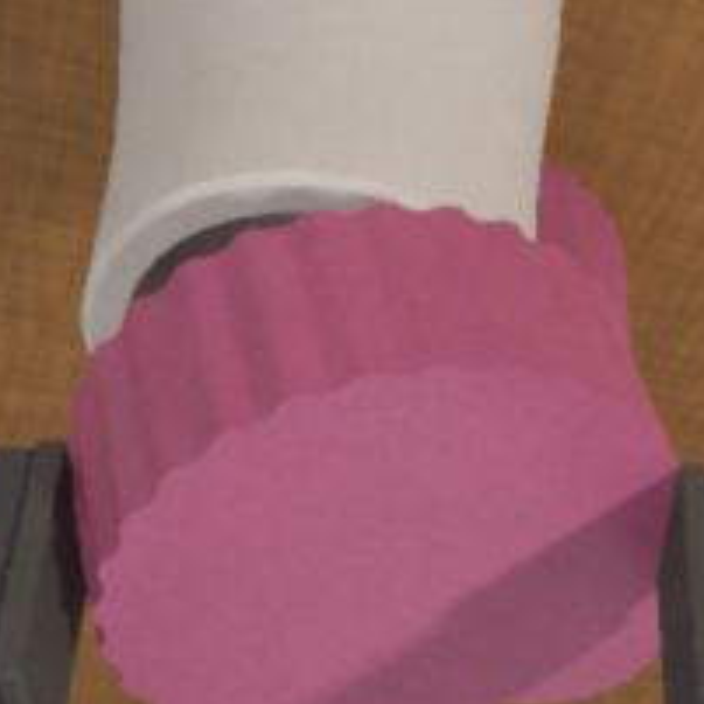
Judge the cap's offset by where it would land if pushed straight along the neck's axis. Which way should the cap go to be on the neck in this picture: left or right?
left
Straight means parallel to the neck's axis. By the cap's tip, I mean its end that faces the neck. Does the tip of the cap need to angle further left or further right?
Further right
